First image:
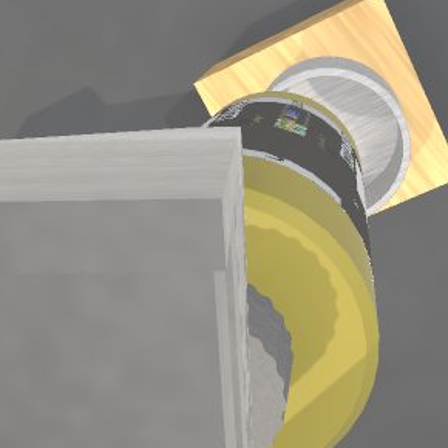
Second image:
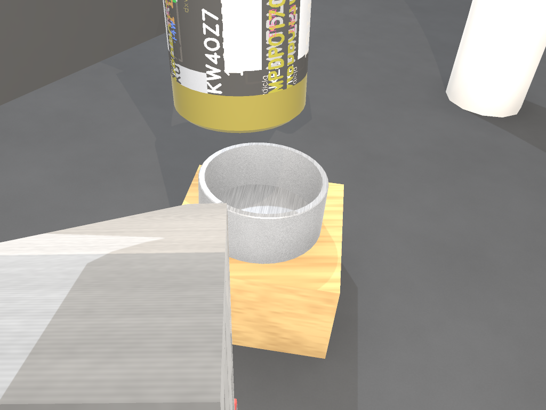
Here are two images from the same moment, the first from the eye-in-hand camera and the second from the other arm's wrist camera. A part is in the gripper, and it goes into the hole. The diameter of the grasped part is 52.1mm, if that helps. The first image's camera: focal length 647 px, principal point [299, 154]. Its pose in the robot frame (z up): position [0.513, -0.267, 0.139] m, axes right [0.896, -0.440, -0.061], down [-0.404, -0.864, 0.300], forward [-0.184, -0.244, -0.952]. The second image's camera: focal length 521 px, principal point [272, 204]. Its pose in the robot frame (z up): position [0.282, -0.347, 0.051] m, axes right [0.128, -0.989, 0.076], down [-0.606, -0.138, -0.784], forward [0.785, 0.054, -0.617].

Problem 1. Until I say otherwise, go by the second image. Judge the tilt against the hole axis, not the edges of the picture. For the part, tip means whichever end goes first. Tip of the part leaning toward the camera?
Yes

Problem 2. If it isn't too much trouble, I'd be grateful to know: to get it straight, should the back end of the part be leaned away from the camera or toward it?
Toward

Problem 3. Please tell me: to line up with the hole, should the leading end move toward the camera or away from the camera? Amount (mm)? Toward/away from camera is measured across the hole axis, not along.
away, 10.0 mm

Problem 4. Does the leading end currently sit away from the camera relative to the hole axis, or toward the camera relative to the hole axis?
toward
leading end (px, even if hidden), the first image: [276, 174]
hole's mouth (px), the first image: [327, 150]
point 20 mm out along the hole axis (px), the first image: [326, 167]
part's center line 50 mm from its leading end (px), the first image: [254, 232]
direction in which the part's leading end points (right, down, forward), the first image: [0.07, -0.23, 0.97]
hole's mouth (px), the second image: [263, 176]
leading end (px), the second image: [240, 104]
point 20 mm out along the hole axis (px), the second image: [266, 139]
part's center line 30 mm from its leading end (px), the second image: [238, 28]
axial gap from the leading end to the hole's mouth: 41.4 mm
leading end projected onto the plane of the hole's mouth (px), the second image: [236, 187]
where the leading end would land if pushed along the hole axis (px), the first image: [287, 137]

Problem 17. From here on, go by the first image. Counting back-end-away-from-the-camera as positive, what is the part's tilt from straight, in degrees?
-4 degrees
